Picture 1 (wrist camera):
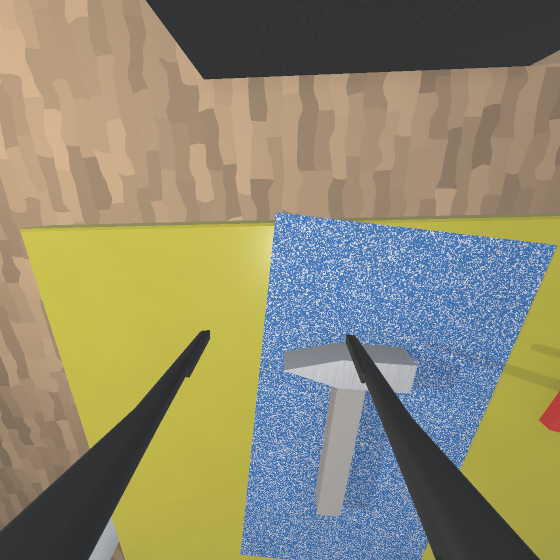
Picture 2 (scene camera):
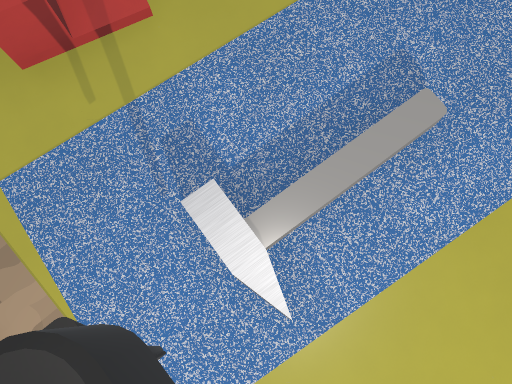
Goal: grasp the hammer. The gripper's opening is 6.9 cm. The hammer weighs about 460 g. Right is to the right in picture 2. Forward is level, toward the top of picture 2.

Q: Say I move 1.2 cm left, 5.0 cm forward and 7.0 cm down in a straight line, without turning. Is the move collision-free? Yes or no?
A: Yes
